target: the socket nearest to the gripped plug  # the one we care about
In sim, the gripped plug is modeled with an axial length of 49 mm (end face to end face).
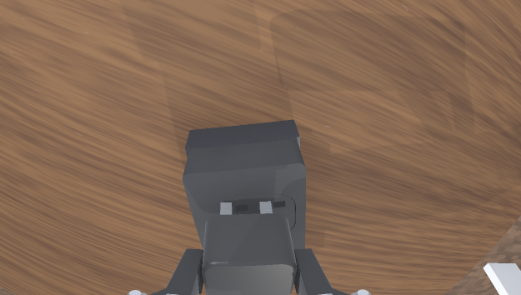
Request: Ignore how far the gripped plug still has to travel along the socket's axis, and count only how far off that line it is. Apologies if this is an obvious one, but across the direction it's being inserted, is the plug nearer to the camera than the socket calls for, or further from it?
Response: nearer
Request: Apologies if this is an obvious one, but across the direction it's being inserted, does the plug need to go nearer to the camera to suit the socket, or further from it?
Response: further
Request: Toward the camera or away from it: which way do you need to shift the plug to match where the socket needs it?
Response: Away
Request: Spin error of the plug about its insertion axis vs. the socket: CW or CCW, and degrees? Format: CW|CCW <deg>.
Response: CW 6
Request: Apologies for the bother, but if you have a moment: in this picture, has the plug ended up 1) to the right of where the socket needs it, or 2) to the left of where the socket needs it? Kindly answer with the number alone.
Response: 2
